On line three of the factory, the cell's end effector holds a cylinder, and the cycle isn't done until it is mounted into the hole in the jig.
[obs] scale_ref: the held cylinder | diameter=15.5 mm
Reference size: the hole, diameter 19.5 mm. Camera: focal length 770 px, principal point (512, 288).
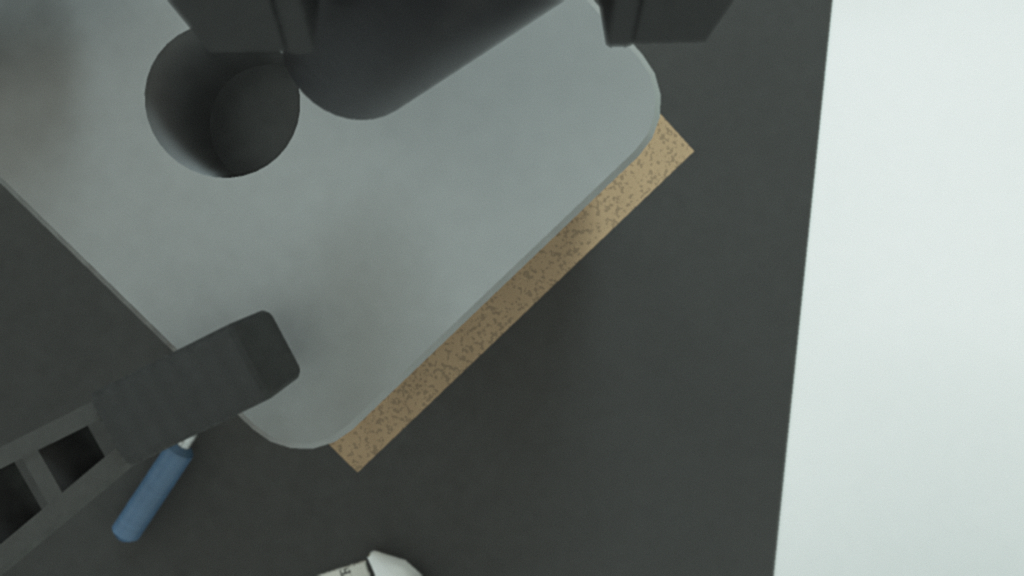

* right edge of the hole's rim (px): (300, 101)
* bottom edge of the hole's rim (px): (225, 177)
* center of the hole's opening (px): (222, 101)
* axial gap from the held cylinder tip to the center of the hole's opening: 17 mm

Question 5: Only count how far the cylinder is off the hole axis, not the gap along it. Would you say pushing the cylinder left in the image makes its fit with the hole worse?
No

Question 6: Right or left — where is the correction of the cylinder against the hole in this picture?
Left

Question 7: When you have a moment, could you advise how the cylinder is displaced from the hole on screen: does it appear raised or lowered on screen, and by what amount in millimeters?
Raised, 3 mm

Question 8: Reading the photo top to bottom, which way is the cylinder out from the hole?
Toward the top
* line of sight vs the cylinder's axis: 19°
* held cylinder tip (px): (356, 46)
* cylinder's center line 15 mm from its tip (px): (393, 3)

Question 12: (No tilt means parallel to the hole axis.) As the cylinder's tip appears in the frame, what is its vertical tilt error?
Tip tilted down
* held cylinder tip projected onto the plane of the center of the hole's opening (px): (375, 78)
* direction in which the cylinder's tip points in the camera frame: [-0.41, -0.03, 0.91]
